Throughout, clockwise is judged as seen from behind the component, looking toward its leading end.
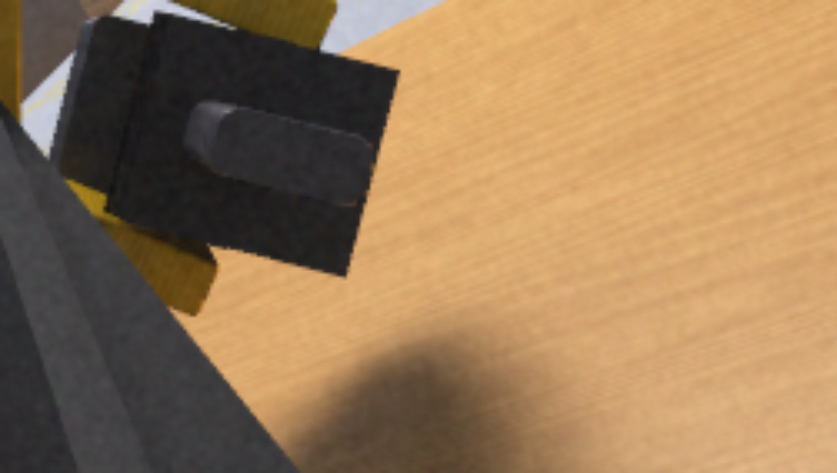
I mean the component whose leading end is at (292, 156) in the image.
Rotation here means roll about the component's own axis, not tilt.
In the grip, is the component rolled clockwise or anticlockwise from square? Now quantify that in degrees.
Clockwise, 8.1 degrees
